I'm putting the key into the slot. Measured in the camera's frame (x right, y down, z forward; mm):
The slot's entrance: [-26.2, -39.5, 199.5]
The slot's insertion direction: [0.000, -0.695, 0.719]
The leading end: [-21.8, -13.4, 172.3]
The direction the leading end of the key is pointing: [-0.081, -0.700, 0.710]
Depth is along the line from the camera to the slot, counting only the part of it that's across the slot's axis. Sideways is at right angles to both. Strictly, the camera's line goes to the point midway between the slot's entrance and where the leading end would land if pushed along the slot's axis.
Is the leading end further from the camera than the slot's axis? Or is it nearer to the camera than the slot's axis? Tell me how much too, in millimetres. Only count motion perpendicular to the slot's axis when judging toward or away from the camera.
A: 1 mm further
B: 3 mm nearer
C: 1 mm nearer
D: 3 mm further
C
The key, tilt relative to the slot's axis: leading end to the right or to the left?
Left
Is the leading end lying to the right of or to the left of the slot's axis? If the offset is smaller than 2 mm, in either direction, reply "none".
Right
